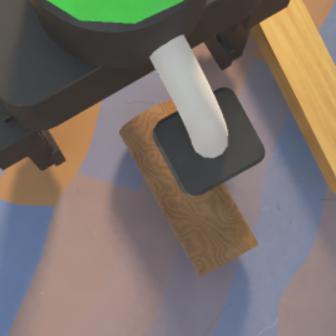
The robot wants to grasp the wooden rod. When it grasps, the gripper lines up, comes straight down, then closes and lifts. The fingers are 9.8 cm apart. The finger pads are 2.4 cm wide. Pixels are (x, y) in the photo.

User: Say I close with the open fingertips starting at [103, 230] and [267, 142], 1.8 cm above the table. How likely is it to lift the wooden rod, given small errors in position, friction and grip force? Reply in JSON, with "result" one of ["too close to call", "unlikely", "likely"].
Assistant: {"result": "likely"}
